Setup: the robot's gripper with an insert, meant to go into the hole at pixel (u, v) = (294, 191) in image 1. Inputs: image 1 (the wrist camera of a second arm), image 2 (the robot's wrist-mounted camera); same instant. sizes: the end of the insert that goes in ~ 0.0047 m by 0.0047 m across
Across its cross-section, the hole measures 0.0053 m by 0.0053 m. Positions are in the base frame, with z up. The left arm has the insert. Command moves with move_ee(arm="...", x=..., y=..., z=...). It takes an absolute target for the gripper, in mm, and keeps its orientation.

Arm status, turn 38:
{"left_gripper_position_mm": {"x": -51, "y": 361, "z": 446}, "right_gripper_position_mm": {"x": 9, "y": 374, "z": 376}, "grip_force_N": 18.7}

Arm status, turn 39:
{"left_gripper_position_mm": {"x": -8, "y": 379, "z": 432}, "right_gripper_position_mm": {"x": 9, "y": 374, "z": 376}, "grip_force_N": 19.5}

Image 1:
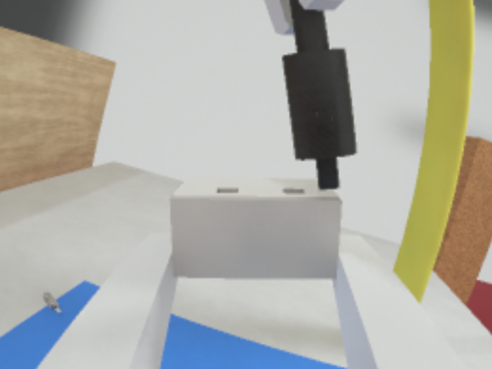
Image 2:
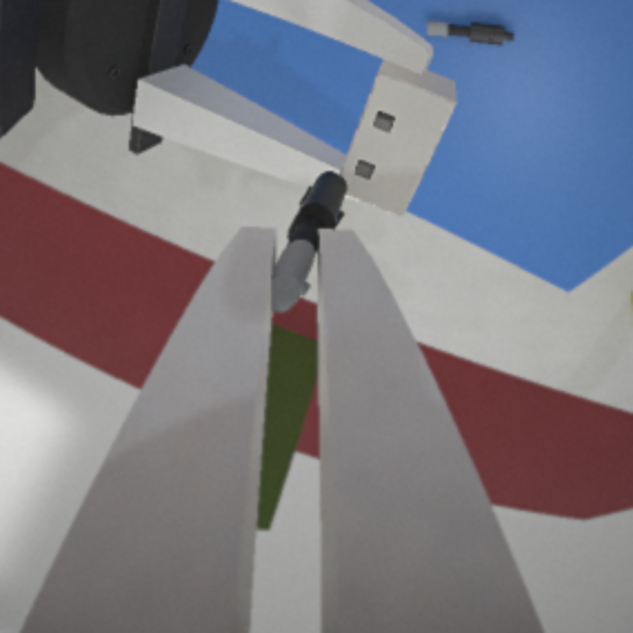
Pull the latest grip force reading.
19.5 N
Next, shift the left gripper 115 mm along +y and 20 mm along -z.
move_ee(arm="left", x=-8, y=494, z=412)
